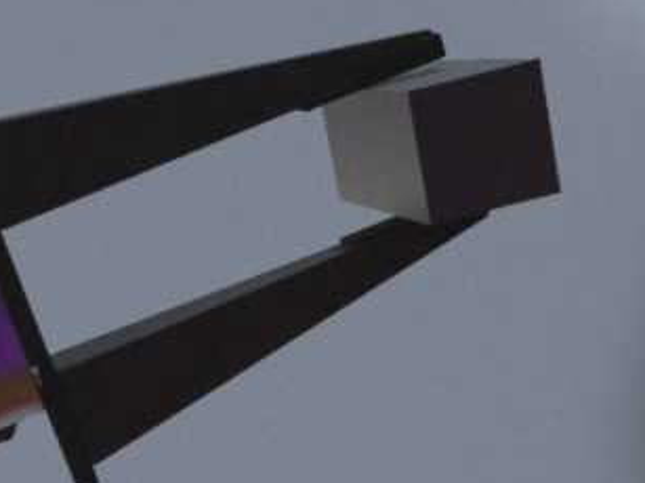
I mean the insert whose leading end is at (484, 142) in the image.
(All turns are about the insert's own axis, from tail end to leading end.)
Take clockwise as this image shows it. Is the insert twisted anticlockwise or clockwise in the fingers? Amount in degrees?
Clockwise, 8 degrees

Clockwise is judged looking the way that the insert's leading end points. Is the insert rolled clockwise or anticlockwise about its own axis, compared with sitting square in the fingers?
Anticlockwise
